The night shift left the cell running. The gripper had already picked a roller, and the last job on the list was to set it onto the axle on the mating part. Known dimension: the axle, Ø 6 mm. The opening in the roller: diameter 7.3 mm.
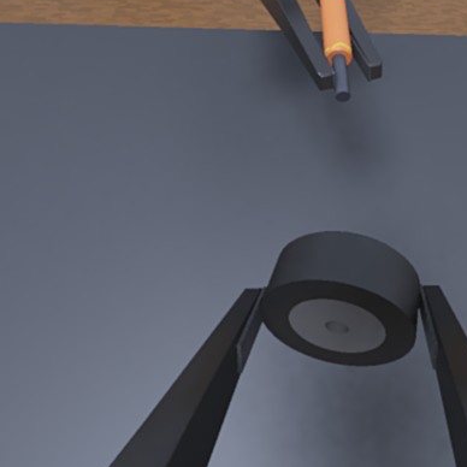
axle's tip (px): [343, 96]
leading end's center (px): [348, 277]
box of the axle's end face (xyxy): [335, 91, 350, 102]
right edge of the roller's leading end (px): [420, 285]
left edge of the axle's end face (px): [335, 97]
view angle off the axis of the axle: 48°
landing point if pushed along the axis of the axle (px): [334, 122]

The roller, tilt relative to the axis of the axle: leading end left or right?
right

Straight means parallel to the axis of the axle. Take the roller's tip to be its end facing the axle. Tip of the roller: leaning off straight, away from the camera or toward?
Away

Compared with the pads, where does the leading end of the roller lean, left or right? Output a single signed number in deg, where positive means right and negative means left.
10

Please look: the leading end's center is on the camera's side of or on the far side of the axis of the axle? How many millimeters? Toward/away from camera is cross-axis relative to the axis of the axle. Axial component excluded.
15 mm to the far side

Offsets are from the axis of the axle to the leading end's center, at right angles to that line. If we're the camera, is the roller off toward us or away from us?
away from us
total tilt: 22°
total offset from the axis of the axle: 16 mm
